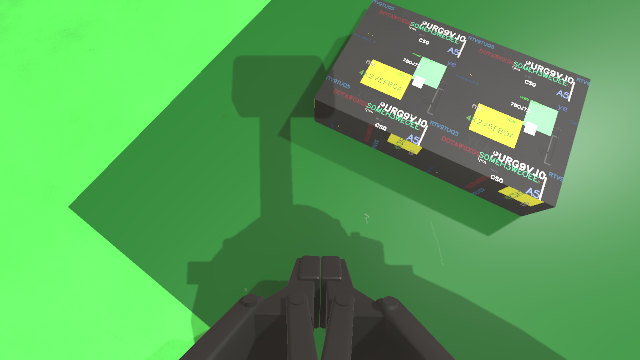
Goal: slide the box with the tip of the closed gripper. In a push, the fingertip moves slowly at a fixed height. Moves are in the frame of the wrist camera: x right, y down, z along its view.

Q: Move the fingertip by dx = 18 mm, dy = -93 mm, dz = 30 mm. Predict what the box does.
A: It slides, and turns clockwise by about 25° (seen from above).
